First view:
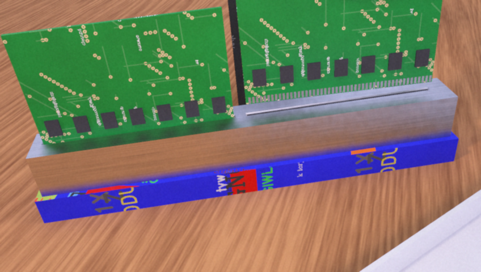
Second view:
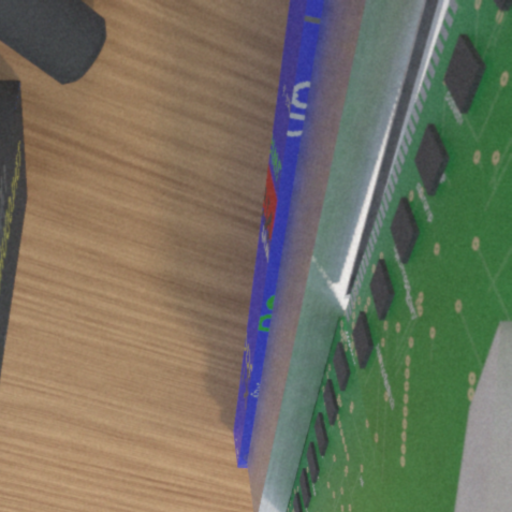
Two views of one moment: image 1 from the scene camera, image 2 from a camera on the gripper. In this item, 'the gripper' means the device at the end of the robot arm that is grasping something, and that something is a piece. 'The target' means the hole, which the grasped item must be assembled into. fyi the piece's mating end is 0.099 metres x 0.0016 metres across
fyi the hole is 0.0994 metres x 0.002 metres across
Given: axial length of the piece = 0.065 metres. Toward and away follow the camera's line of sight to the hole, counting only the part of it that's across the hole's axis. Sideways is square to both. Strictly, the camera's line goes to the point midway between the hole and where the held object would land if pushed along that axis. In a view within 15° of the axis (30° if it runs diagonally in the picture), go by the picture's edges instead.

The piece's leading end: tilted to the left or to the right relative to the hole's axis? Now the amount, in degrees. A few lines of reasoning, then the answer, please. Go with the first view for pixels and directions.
Leading end at (339, 92)
30 mm back along its center line: (340, 38)
If it were straight, that would be at (340, 38)
The difference has a component of 0.9 px to the left
At about 2.07 px/mm, that's 0.9 / 2.07 = 0.4 mm
Its back end leans asin(0.4 / 30) = 1° that way, so its leading end points to the right
Answer: right, 1°
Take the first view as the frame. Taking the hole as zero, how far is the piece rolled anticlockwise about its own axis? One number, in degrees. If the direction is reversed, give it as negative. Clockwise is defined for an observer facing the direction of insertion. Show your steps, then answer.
Across its leading end, its midline runs from (250, 103) to (426, 81)
Matched to the hole, that would run from (251, 104) to (424, 80)
So it's rolled about 2° clockwise
Answer: -2
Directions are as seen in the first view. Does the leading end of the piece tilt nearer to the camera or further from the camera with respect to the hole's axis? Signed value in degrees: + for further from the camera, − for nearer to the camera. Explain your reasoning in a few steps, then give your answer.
If it were straight, the piece would be seen about 61° from end-on
It's seen about 64° from end-on
Its back end leans 64 - 61 = 3° further from the camera, so its leading end points nearer to the camera
Answer: -3
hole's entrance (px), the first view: (338, 101)
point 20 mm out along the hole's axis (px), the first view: (340, 67)
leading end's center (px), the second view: (416, 110)
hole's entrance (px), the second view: (407, 93)
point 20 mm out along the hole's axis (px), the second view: (443, 162)
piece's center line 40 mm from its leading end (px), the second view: (489, 278)
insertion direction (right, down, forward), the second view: [0.04, -0.74, 0.67]
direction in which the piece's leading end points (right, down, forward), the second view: [0.08, -0.74, 0.67]
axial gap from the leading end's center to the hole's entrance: 5.3 mm
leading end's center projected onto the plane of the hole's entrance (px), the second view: (407, 94)
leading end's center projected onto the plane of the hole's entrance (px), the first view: (338, 101)
